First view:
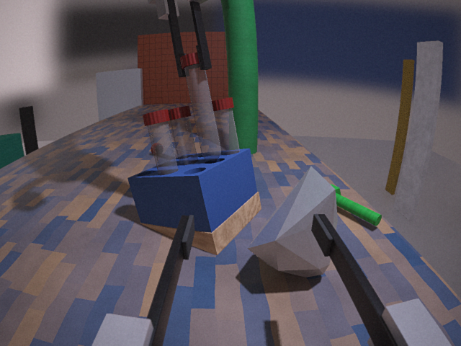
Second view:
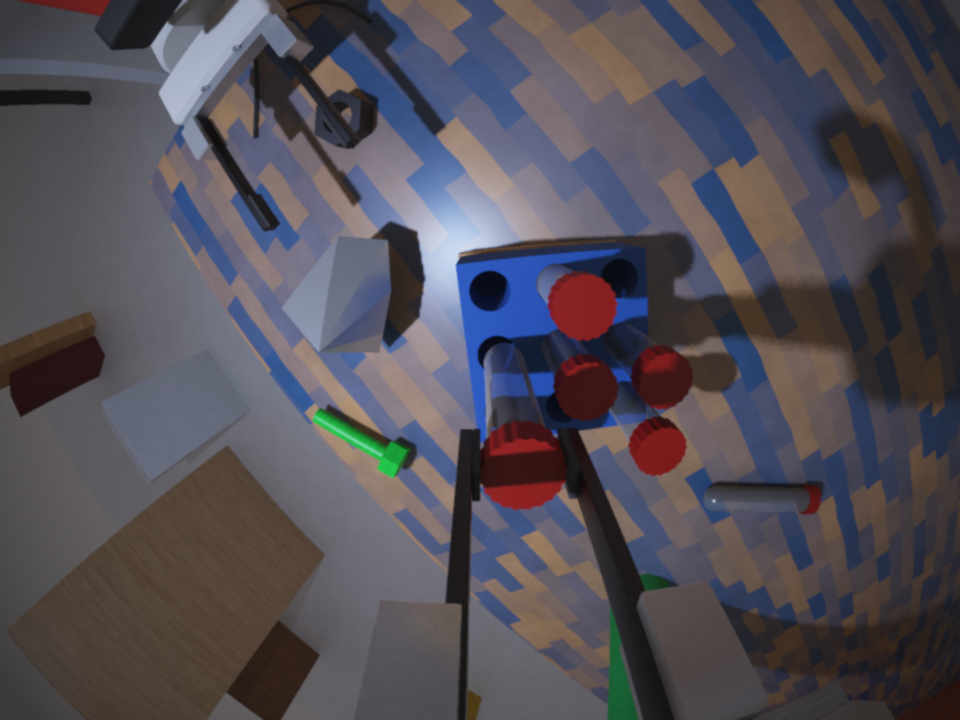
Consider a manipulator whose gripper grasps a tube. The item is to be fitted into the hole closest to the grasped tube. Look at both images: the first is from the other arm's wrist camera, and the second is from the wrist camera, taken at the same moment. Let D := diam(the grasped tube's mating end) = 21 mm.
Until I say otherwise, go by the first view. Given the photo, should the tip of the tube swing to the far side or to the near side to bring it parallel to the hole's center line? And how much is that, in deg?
0°
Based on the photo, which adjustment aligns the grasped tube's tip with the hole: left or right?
right
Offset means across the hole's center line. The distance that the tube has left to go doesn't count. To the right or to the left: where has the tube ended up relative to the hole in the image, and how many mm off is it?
To the left, 1.5 mm
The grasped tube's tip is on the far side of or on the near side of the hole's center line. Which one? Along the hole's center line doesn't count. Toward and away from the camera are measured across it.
far side
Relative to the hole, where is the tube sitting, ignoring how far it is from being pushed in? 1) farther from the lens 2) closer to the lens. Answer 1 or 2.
1
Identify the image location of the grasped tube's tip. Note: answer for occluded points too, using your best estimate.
(213, 160)
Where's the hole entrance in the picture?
(214, 160)
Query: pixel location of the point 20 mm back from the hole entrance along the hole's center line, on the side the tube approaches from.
(211, 142)
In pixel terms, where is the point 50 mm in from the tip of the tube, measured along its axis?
(203, 114)
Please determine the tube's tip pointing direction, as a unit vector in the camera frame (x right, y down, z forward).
[0.19, 0.95, 0.24]
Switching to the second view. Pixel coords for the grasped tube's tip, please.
(502, 357)
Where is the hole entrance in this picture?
(497, 354)
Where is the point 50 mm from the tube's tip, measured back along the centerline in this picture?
(509, 392)
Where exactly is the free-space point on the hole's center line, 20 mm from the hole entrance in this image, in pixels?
(498, 367)
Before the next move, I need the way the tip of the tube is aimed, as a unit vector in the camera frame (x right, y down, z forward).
[0.00, -0.32, 0.95]
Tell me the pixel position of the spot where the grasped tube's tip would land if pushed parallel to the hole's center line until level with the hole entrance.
(502, 357)
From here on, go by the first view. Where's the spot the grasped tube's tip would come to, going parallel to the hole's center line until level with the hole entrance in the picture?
(213, 160)
